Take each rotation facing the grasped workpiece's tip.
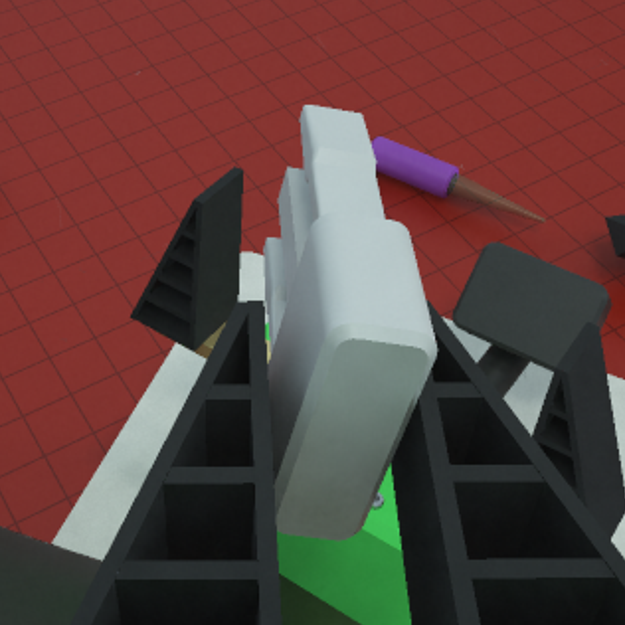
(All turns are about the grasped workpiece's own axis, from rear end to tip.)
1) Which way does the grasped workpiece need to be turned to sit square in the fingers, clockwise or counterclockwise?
clockwise
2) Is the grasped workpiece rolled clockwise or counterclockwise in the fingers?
counterclockwise
